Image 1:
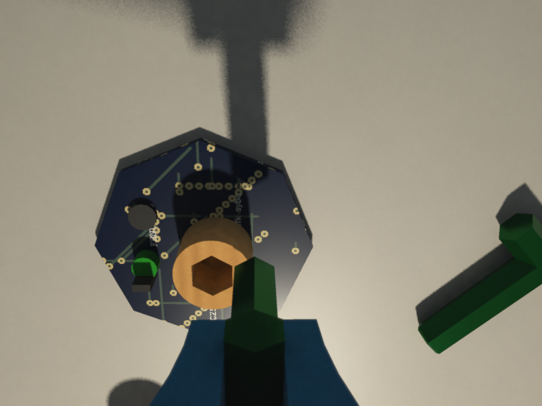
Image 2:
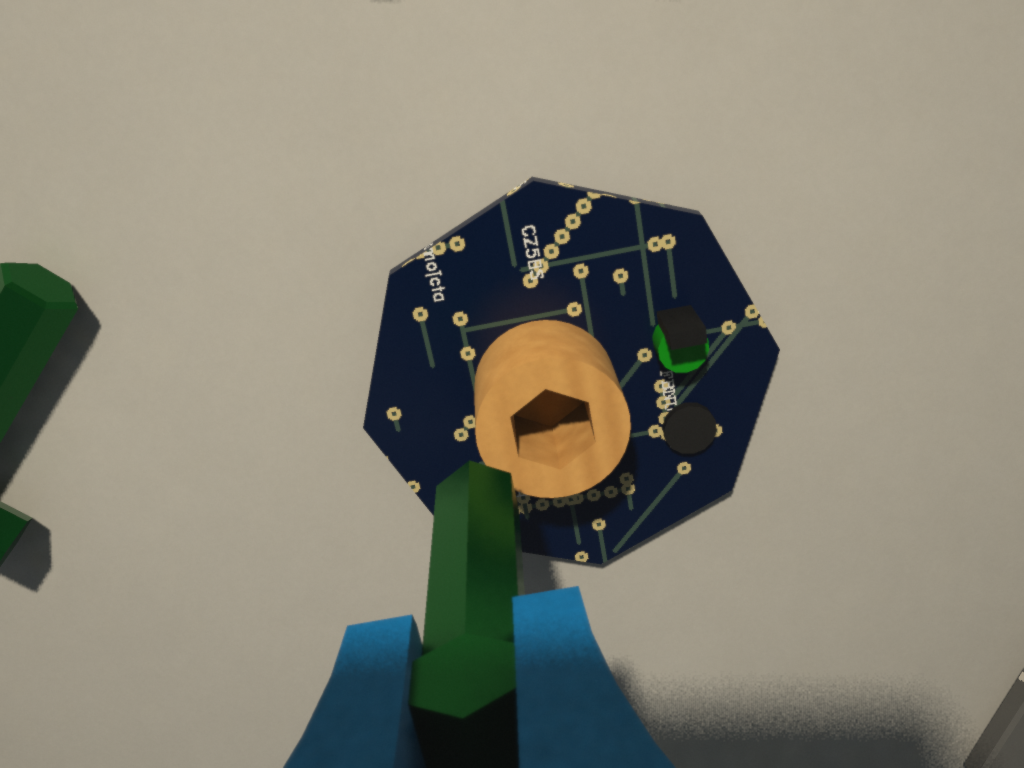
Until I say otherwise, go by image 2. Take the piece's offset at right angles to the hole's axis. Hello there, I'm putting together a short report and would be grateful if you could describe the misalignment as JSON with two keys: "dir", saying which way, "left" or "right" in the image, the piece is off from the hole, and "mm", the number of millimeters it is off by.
{"dir": "left", "mm": 9}

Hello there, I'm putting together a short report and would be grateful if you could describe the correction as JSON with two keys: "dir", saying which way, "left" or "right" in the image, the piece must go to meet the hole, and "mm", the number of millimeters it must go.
{"dir": "right", "mm": 9}

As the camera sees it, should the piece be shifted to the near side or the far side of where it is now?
the near side

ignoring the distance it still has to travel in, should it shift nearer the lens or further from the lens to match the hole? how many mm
nearer the lens, 4 mm

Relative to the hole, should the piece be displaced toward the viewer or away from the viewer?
Toward the viewer
